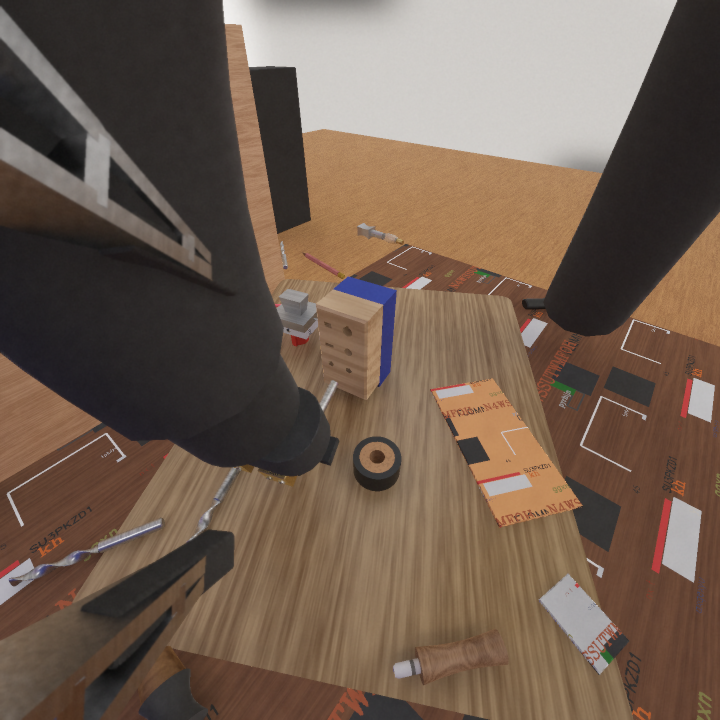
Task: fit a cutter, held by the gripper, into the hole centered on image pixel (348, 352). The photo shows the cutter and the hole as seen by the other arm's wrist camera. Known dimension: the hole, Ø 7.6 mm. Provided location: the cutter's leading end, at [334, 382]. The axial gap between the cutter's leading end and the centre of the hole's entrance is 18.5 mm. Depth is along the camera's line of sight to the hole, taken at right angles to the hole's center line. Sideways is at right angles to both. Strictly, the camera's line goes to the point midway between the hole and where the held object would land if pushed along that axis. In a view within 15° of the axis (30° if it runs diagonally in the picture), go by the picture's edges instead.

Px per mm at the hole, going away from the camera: 0.8
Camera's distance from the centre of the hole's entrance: 28.2 cm
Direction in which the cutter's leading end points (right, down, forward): [0.39, -0.80, 0.46]
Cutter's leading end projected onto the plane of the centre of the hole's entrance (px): [346, 368]

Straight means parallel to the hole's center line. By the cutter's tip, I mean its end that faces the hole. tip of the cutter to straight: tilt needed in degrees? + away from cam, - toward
+11°

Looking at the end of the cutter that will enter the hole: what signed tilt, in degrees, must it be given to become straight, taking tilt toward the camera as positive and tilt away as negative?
-11°

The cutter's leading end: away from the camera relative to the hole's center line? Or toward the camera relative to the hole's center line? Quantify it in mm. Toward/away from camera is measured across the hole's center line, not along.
Away, 18.0 mm

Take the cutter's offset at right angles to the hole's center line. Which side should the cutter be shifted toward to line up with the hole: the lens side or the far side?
the lens side

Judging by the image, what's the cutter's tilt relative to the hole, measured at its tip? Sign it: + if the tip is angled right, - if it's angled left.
-13°

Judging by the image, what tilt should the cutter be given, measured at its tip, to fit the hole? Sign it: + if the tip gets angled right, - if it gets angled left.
13°
